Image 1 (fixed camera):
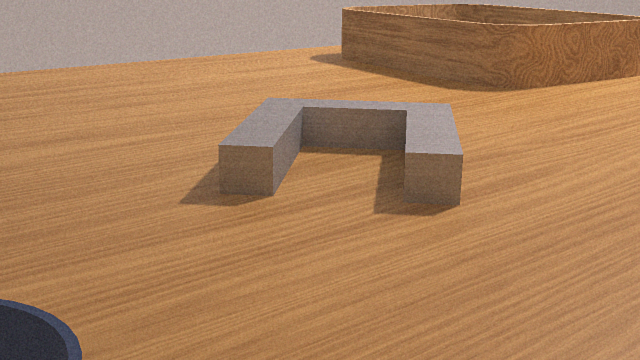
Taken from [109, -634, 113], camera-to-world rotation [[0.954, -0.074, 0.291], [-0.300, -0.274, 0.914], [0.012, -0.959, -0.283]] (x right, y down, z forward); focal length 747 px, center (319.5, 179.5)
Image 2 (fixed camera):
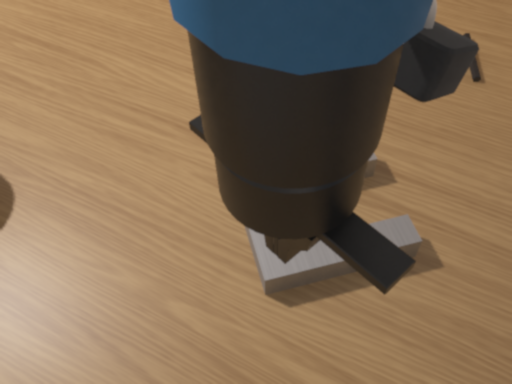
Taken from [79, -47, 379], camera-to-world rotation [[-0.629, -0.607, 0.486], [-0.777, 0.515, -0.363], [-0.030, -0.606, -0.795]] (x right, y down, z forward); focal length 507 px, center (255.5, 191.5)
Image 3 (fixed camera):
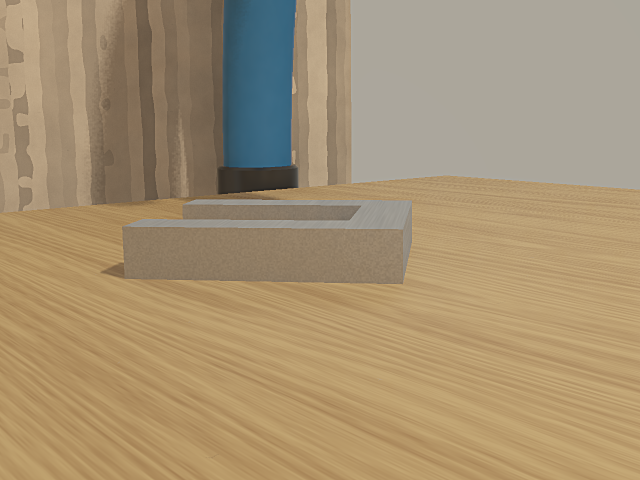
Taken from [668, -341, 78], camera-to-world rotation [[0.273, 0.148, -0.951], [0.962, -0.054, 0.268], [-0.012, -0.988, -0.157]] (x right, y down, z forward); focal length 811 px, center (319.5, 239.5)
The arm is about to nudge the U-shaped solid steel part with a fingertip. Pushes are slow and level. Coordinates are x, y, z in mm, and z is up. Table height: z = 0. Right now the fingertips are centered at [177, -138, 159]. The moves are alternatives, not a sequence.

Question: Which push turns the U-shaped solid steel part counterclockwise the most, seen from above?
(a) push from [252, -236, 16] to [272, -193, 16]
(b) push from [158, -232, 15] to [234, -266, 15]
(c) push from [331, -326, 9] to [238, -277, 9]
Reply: (b)

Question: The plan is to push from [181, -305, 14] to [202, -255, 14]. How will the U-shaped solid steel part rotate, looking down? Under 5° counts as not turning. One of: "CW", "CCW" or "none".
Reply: CW

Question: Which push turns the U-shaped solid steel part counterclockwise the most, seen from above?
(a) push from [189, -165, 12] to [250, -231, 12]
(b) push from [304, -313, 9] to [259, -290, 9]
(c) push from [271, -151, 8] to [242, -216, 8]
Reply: (c)
